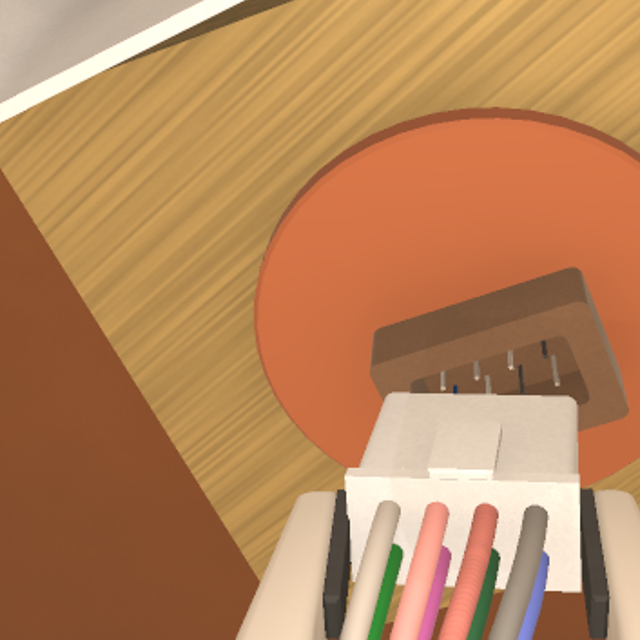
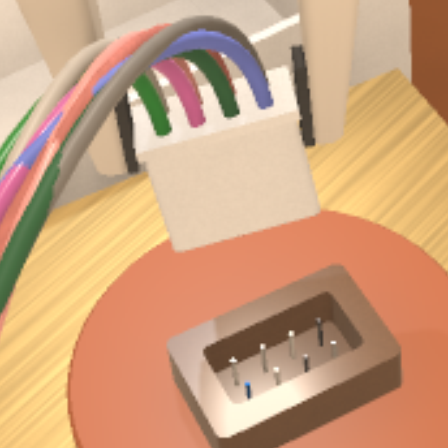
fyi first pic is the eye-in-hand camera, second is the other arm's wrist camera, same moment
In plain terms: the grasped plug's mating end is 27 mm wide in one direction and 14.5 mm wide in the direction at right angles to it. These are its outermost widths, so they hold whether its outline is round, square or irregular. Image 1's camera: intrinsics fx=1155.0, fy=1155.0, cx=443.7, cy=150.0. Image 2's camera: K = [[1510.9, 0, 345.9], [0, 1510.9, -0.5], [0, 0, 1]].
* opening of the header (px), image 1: (500, 392)
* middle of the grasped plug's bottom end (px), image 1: (481, 440)
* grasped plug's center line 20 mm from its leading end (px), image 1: (465, 521)
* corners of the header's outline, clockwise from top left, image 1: (407, 382), (564, 333), (592, 401), (439, 447)
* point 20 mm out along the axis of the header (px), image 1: (506, 477)
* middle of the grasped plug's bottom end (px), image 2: (244, 210)
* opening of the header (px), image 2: (283, 346)
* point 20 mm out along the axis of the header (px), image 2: (274, 276)
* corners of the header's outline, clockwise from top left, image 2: (200, 349), (329, 289), (366, 343), (234, 407)
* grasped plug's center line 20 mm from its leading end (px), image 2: (217, 121)
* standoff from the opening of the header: 25 mm
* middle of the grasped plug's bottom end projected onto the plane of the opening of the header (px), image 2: (256, 299)
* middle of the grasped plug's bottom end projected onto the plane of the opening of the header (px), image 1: (477, 333)
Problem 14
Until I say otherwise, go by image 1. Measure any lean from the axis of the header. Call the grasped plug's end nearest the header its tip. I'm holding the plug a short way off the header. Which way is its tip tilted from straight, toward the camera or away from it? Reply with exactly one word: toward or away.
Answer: away
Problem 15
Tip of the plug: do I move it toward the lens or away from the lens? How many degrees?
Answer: Toward the lens, 11°
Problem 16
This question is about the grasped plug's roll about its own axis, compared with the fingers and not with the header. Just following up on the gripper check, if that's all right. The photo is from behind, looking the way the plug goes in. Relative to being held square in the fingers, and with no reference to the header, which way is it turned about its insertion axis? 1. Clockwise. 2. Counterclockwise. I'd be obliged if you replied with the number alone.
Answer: 2
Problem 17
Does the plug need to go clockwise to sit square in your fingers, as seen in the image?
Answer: Yes
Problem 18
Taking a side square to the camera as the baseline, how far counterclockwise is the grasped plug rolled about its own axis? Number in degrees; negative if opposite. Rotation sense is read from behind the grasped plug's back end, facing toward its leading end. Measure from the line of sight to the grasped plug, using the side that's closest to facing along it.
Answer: 12
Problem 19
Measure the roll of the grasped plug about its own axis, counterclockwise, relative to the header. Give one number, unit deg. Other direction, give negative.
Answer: -18
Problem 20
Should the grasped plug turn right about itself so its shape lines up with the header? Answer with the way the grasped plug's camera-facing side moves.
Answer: no
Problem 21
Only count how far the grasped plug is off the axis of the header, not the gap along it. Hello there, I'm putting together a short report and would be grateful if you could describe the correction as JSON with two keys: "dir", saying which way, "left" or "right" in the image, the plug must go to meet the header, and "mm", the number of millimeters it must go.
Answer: {"dir": "right", "mm": 3}
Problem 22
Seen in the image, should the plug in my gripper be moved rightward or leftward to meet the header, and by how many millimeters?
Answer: Rightward, 3 mm
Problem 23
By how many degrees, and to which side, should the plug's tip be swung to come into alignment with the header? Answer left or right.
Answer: 7 degrees, left
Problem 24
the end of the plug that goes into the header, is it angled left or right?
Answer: right
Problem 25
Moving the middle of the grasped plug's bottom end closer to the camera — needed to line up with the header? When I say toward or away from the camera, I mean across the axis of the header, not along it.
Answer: no
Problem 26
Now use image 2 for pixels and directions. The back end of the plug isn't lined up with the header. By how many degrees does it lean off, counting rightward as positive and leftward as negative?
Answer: -7°
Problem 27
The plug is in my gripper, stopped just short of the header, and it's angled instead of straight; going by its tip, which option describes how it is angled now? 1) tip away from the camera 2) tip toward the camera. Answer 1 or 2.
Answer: 2
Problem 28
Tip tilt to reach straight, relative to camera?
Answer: 11° away from the camera.
